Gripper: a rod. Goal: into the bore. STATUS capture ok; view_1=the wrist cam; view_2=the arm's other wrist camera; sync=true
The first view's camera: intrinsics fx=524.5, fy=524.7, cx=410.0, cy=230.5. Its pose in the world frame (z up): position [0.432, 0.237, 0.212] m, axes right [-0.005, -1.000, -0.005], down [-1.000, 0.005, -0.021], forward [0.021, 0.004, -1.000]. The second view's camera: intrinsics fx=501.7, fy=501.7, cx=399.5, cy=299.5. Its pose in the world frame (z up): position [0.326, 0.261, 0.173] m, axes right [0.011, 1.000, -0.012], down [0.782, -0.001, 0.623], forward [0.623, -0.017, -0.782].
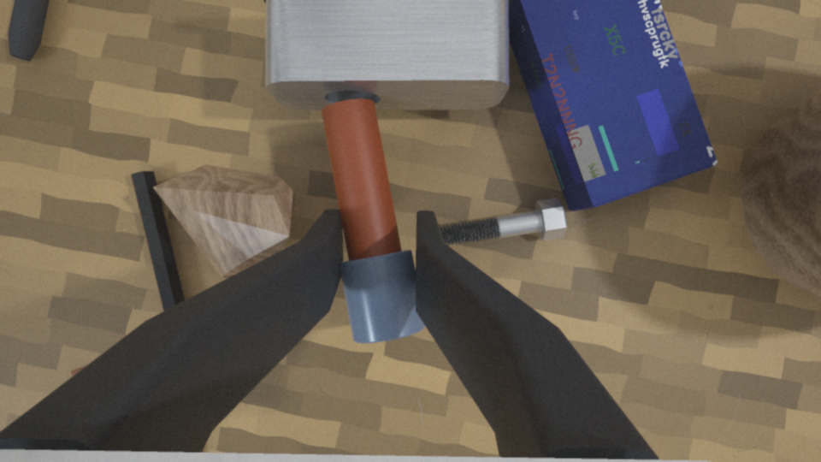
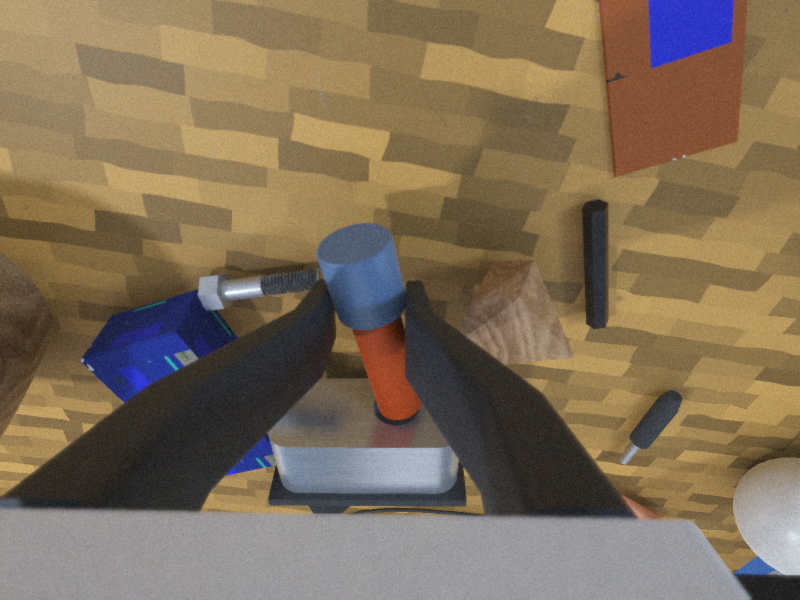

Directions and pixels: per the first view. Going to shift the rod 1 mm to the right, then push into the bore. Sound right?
Not yet. Swing the rod's rear end 10° to the left, pivoting on its tip. Then make that move, and slide it straight in.
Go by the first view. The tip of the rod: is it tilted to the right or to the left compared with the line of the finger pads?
Left
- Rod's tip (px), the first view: (348, 107)
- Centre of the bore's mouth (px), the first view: (352, 98)
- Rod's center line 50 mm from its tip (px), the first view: (377, 265)
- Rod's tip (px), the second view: (399, 402)
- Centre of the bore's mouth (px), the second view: (396, 406)
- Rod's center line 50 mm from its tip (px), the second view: (370, 299)
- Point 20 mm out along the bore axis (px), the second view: (395, 370)
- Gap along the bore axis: 3 mm
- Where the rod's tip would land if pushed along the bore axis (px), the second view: (399, 406)
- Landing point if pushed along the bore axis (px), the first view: (348, 98)
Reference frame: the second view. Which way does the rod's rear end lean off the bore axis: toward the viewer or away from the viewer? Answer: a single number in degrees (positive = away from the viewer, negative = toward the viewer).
1
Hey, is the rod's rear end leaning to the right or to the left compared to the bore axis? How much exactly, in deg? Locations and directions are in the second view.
Left, 10°
